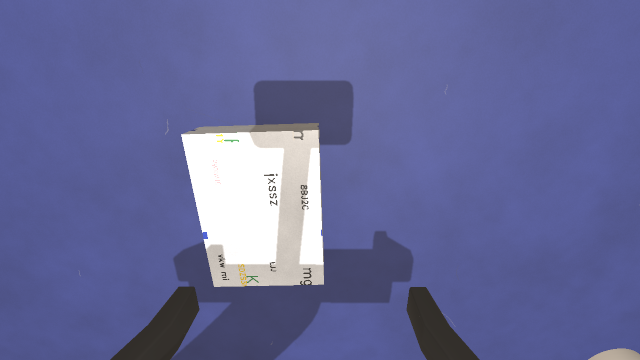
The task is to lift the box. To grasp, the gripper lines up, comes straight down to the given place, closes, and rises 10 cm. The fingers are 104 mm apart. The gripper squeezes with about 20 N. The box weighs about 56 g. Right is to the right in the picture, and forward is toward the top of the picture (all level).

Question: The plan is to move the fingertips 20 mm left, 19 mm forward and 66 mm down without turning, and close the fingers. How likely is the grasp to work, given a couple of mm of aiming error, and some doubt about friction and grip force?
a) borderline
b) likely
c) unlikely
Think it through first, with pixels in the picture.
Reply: Open fingertips: (204, 205) and (353, 205)
Their height above the table: 10 mm
Way in: clear.
The fingers overlap it by 15 mm from their tips.
Width at the pads: 78 mm
Once gripped, the pads press on it head-on.
Weight: about 56 g
Center of mass: (264, 208), 2 mm horizontally from the middle of where it's gripped
The pads can hold that.
Answer: b

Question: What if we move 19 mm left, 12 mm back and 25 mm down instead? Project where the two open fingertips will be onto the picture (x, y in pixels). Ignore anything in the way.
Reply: (187, 283) and (361, 283)

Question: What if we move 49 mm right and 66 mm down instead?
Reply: (305, 229) and (450, 229)

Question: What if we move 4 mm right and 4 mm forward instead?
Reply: (204, 292) and (416, 293)
